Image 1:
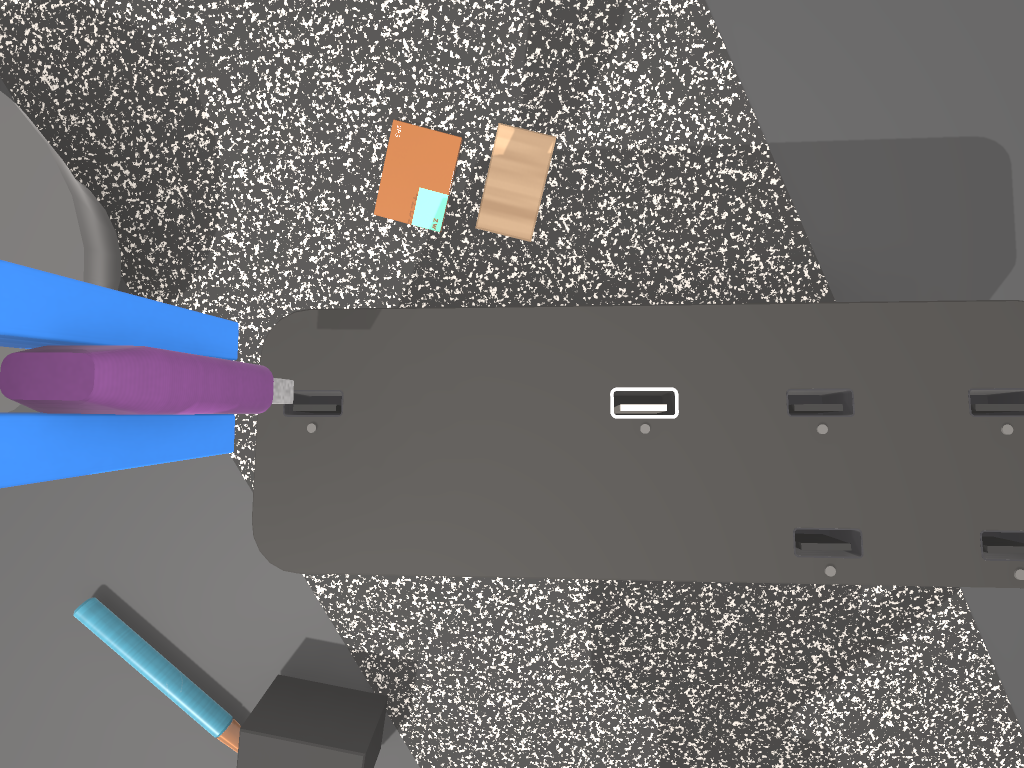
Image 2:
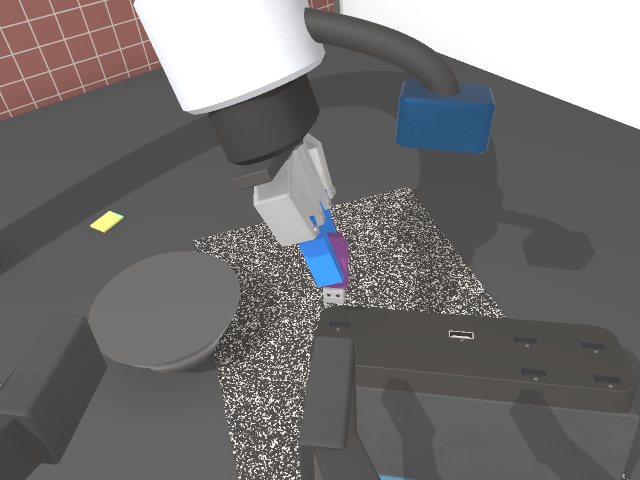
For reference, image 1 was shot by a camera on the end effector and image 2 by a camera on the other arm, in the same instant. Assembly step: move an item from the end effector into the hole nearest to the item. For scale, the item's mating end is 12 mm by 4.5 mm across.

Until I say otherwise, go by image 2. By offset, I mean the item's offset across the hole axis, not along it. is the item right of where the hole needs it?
no
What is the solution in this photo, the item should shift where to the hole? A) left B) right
B
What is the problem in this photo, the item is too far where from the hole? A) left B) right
A
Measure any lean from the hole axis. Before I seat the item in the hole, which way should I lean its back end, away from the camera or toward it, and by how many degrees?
Away from the camera, by 2.9 degrees.
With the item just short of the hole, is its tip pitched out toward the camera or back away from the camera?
Back away from the camera
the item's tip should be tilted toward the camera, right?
yes
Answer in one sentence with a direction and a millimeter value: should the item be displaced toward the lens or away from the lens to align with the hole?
It should be displaced 2 mm toward the lens.
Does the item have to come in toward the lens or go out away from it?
in
